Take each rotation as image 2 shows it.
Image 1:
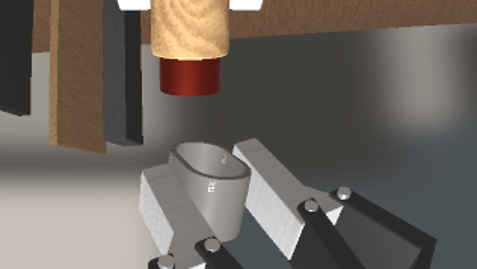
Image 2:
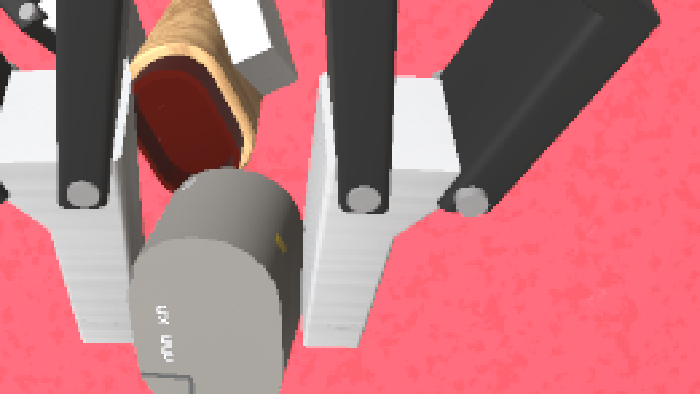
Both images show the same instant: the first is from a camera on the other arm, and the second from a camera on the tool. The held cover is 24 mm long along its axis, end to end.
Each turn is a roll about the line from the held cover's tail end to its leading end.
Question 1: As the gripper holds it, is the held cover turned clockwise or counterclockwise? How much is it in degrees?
5° counterclockwise
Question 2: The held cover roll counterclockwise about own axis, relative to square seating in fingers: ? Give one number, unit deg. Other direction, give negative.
5
